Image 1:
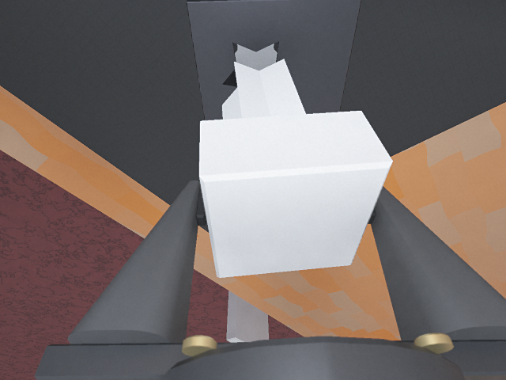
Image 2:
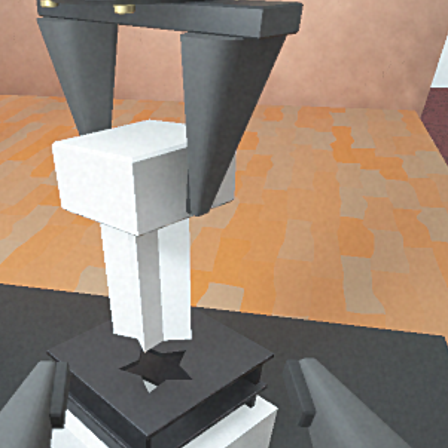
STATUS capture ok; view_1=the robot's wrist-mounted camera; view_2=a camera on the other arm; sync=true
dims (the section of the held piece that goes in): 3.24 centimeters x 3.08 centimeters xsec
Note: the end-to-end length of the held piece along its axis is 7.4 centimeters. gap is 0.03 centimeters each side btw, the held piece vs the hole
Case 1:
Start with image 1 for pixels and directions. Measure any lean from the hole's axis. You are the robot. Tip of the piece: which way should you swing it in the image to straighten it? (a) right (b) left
a
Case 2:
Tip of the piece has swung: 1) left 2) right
1
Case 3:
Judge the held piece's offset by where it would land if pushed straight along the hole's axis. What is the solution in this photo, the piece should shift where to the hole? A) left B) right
A
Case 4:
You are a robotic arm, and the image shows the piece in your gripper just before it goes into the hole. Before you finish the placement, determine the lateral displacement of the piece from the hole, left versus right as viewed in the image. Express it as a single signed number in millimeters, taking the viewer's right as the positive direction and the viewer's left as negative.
+0.8 mm
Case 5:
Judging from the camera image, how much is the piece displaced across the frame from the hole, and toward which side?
0.8 mm toward the right
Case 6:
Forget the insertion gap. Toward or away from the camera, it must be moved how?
Away from the camera
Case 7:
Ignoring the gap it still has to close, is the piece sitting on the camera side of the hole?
Yes
